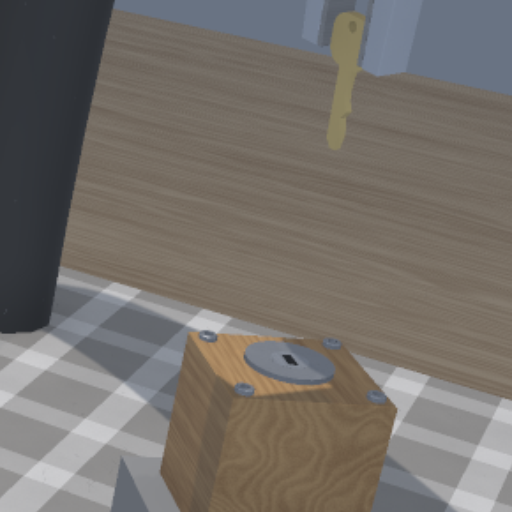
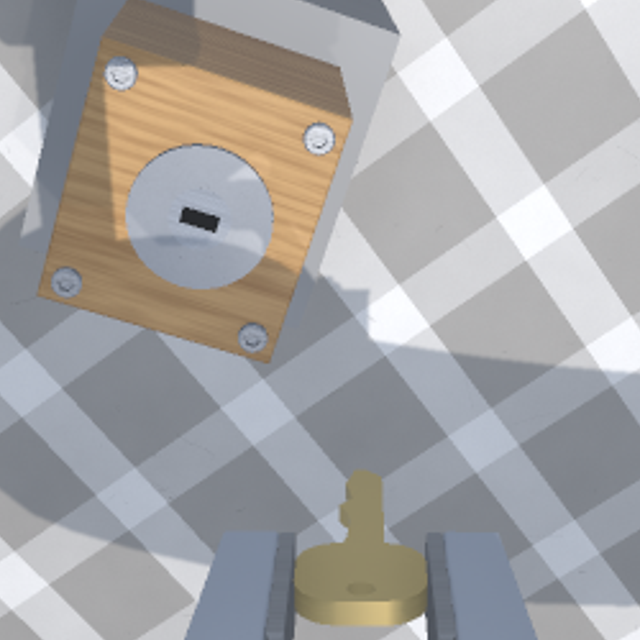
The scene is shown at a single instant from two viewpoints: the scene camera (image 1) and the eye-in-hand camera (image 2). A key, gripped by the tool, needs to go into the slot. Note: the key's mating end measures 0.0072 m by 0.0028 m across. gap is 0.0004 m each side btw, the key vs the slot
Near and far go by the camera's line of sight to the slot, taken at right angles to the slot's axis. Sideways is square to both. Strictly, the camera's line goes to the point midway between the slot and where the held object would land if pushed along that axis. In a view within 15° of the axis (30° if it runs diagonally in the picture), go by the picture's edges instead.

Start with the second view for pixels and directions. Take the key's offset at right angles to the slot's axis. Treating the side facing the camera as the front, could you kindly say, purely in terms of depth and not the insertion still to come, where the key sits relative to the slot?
Behind it
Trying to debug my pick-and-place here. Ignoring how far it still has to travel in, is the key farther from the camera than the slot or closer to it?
Farther
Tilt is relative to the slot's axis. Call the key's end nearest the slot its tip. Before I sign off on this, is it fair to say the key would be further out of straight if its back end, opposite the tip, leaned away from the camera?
No
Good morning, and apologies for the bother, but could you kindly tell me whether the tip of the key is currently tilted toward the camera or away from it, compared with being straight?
Away
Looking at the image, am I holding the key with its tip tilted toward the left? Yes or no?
No
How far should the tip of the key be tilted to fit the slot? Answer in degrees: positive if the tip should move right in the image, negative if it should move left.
-4°
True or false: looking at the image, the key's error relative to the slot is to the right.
True
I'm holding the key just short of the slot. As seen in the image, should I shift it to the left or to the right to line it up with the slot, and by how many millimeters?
To the left, 30.4 mm
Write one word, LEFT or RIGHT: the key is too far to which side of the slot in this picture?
RIGHT
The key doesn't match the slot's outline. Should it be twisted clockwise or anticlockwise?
clockwise
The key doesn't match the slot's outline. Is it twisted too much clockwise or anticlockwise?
anticlockwise
